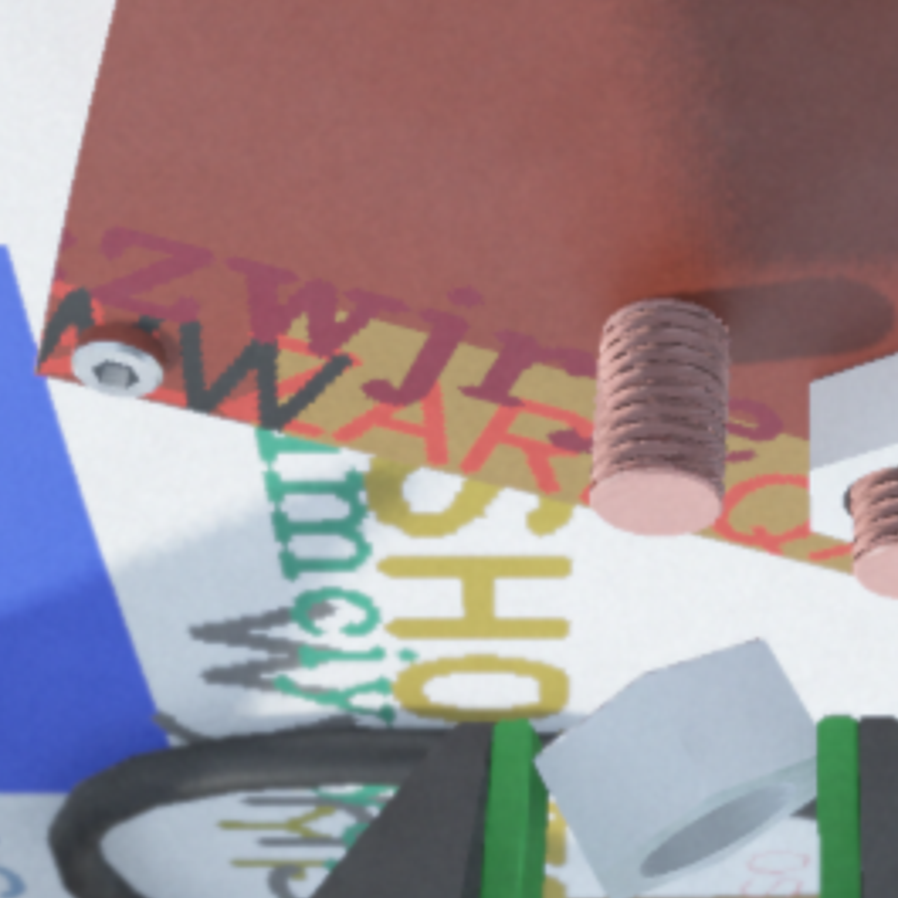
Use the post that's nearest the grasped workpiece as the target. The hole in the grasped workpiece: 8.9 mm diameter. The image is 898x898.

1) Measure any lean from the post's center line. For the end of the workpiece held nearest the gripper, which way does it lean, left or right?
right
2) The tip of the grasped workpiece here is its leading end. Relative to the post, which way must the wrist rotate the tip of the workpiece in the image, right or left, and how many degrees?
Right, 30 degrees
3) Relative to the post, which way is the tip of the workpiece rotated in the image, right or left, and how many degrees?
Left, 30 degrees
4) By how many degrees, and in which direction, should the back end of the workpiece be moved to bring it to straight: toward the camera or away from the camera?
3°, toward the camera
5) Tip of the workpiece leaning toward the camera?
Yes
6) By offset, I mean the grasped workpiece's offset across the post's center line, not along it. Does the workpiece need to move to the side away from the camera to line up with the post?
Yes
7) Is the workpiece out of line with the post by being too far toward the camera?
Yes
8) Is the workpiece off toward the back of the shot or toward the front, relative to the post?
Toward the front
